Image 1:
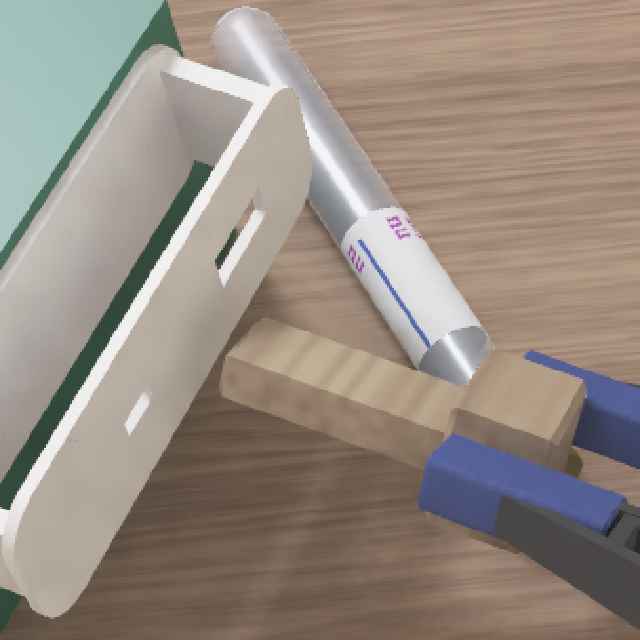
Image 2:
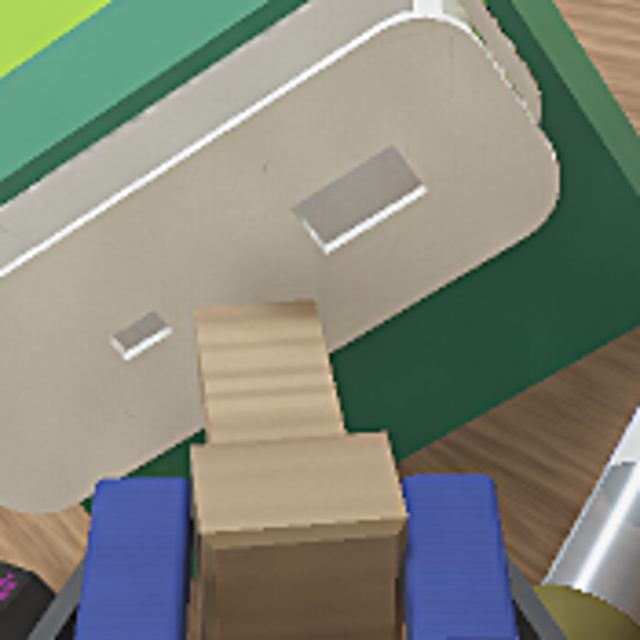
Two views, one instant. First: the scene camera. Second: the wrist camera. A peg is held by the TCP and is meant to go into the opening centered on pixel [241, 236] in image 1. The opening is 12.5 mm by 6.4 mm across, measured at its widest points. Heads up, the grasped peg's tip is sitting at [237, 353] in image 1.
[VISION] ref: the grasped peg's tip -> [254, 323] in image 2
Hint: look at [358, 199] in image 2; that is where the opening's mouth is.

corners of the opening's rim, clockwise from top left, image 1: [259, 186], [266, 212], [223, 286], [214, 260]
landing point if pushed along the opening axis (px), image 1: [191, 336]
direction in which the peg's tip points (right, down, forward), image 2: [-0.14, -0.63, 0.77]
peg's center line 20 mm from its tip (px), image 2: [275, 440]
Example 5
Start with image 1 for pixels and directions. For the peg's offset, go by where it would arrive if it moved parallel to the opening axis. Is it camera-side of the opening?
Yes.
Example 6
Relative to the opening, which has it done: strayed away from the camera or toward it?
toward
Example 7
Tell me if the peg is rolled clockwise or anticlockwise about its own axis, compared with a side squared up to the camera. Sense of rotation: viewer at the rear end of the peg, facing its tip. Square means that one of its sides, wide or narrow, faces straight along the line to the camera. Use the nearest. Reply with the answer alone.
anticlockwise
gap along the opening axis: 6.8 mm
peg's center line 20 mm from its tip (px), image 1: [381, 405]
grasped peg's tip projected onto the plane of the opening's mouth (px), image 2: [254, 291]
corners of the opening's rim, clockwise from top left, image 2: [290, 208], [393, 144], [427, 191], [325, 253]
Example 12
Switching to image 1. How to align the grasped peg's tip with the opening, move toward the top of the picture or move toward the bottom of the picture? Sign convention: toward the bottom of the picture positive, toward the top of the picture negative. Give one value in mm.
-14.6
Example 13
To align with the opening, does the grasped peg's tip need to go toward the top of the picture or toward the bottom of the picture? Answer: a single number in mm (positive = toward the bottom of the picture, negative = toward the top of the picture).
-14.6
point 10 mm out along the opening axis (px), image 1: [308, 260]
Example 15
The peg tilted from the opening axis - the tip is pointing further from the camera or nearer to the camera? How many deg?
7.2° nearer
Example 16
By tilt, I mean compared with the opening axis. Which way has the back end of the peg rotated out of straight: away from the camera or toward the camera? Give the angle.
Away from the camera, 7.2°
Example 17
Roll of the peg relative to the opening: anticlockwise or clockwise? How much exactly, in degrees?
34.6° clockwise
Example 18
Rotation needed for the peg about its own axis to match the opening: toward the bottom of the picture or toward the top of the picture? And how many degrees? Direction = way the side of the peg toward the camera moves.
34.6° down
